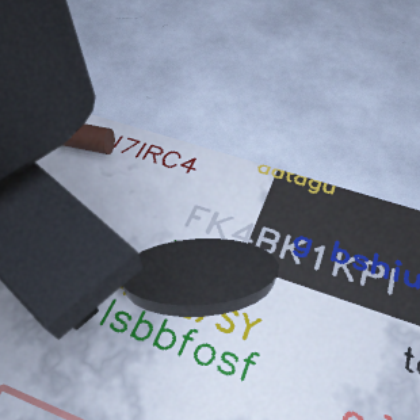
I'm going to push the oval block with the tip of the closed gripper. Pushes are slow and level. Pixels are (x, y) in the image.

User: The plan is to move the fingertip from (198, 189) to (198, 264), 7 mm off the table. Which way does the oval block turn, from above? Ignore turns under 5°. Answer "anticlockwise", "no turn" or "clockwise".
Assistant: no turn
